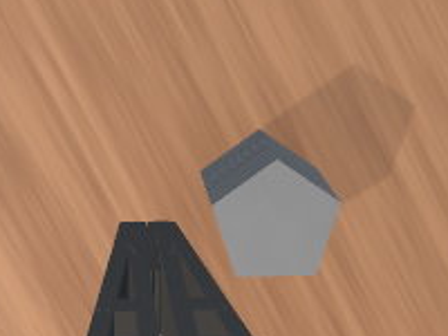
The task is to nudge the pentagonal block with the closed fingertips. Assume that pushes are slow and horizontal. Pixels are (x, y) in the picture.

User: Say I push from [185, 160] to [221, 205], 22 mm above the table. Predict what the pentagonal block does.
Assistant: It slides, and turns counterclockwise by about 20° (seen from above).

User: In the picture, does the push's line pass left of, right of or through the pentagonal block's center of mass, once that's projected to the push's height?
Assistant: Left of it

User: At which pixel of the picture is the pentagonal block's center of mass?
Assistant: [267, 205]
